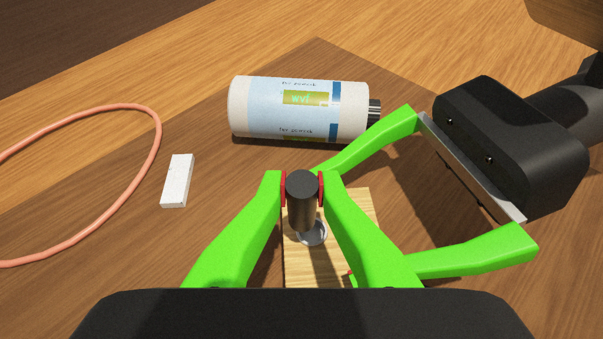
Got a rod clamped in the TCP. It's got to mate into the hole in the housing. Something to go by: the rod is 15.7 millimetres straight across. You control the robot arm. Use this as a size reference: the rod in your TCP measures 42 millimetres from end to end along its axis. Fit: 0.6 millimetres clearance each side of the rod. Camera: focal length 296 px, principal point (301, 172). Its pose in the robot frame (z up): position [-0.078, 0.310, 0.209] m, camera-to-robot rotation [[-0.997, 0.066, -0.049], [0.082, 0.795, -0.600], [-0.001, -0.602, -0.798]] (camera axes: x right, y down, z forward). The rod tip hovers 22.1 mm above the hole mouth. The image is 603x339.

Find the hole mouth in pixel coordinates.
(311, 230)
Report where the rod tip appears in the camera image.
(301, 219)
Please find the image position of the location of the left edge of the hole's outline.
(298, 230)
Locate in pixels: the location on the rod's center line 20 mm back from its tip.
(301, 204)
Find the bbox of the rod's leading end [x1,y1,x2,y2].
[288, 207, 315, 232]
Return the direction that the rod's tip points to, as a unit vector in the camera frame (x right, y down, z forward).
[0.00, 0.53, 0.85]
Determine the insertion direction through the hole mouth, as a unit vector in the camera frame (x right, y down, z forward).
[0.00, 0.60, 0.80]
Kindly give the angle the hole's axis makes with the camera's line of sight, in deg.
26
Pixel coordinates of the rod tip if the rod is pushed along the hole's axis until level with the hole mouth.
(301, 236)
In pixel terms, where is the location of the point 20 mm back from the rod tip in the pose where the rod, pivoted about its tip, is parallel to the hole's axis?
(301, 201)
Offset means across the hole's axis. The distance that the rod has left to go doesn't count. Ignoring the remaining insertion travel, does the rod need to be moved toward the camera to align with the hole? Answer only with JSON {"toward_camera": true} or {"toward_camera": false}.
{"toward_camera": false}
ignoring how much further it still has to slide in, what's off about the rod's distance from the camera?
it's too close
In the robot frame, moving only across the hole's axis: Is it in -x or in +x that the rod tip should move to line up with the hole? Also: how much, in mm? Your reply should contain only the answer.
6.8 mm -x
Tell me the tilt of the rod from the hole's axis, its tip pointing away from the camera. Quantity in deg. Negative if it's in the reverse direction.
5
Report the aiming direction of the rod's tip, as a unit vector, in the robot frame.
[-0.01, -0.09, -1.00]
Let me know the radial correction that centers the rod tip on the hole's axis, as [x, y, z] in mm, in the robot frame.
[-6.8, -3.3, 0.0]
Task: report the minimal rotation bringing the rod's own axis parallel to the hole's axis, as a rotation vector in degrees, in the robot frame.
[5, 0, 0]
